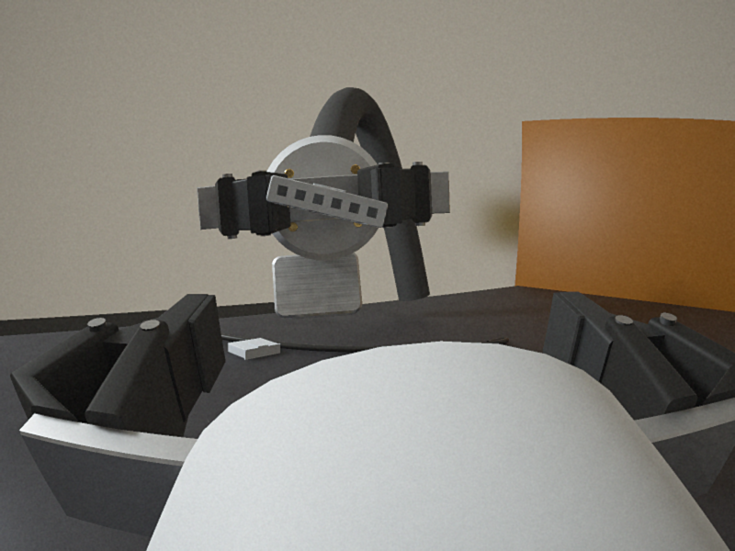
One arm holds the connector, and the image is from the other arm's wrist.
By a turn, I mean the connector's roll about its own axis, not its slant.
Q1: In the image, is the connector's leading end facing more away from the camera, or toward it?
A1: Toward
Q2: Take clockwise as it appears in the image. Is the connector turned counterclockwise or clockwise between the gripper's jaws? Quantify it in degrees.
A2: Clockwise, 17 deg
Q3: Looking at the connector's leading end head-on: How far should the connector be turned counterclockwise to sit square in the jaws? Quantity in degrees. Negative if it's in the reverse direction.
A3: +17
